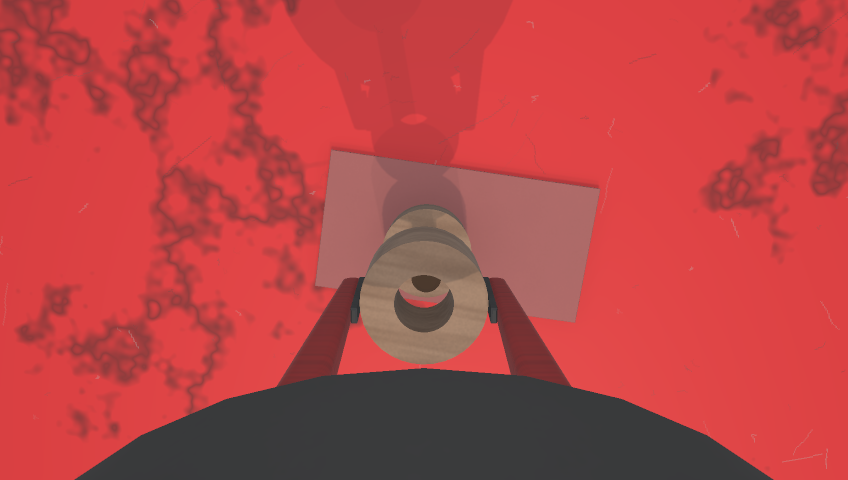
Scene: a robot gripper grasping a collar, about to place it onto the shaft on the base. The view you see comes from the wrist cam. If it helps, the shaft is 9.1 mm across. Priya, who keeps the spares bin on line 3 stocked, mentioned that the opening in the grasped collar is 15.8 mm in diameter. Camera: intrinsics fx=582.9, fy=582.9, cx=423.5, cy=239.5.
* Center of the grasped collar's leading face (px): (423, 282)
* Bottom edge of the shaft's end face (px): (426, 289)
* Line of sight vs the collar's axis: 16°
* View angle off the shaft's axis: 12°
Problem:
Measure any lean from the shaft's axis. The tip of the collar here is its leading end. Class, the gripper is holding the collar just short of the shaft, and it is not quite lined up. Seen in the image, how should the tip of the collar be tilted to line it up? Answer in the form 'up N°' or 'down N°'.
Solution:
down 3°
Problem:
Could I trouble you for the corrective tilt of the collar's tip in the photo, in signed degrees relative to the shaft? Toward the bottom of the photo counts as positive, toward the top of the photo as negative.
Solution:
+3°
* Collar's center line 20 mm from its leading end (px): (423, 302)
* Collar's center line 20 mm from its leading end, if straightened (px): (423, 299)
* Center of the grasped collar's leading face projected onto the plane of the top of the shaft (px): (424, 280)
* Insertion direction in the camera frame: [0.01, -0.15, 0.99]
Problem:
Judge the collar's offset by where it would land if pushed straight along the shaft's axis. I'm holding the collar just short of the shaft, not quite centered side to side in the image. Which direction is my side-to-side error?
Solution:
Leftward.
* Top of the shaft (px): (426, 278)
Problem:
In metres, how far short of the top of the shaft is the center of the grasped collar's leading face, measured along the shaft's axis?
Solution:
Hard to tell from nearly end-on: roughly 0.000 to 0.009 m. A side view would settle it.
